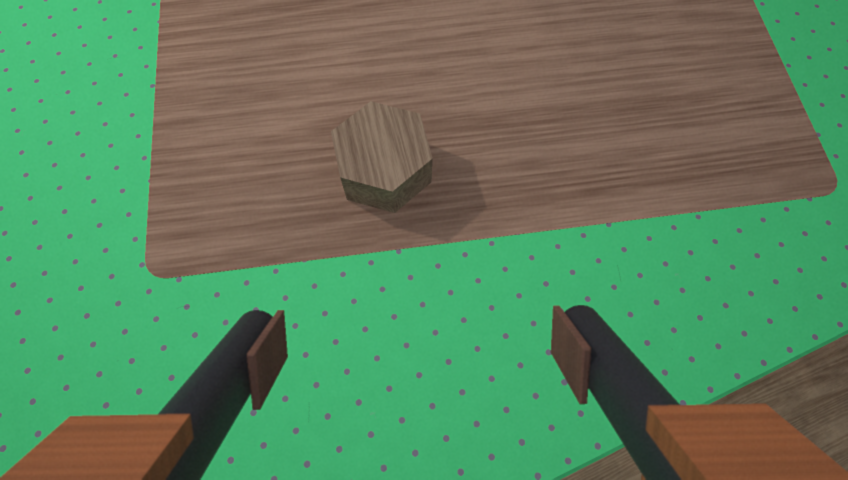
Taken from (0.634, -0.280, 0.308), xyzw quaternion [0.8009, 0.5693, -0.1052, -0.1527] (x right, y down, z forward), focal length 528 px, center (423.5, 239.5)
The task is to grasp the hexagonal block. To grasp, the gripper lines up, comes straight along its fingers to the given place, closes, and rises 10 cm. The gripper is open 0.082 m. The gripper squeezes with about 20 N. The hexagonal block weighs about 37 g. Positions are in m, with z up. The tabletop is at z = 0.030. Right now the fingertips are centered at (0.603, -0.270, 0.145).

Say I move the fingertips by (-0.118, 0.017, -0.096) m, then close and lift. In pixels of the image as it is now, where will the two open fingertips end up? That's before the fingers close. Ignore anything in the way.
(306, 159) and (453, 157)

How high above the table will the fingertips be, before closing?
0.019 m

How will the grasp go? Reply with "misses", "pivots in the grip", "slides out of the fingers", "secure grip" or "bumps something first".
secure grip

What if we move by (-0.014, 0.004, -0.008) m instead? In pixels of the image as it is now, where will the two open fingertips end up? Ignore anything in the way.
(292, 294) and (538, 290)

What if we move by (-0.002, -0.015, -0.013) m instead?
(250, 352) and (498, 348)

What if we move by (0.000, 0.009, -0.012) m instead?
(320, 332) and (566, 328)

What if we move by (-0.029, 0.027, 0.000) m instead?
(345, 224) and (589, 221)

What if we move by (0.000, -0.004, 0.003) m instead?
(271, 336) and (541, 331)

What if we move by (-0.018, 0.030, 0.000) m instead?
(363, 251) and (613, 247)

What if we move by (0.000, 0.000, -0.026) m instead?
(304, 348) and (534, 344)

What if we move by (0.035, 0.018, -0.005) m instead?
(377, 426) and (650, 421)
